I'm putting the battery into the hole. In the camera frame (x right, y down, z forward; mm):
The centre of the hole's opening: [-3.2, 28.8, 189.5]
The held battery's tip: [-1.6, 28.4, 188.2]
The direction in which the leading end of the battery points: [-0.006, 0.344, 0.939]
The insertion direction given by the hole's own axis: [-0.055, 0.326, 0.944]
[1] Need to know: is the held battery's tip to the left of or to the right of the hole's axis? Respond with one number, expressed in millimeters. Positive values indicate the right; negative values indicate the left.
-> +1.5
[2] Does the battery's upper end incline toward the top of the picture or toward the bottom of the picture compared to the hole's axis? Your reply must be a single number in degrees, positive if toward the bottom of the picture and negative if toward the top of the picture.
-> -1.1
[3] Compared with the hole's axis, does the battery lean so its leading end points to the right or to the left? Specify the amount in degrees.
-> 2.8° right
